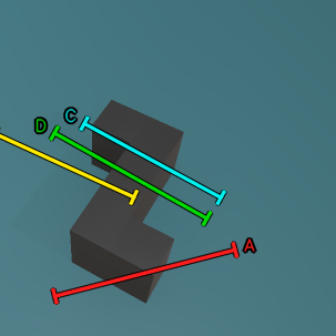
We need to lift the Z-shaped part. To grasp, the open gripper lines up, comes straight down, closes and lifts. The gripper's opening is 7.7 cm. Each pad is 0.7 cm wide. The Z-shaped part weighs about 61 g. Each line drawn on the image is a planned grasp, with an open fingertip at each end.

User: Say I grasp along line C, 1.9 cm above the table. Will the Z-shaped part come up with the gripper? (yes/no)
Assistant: yes
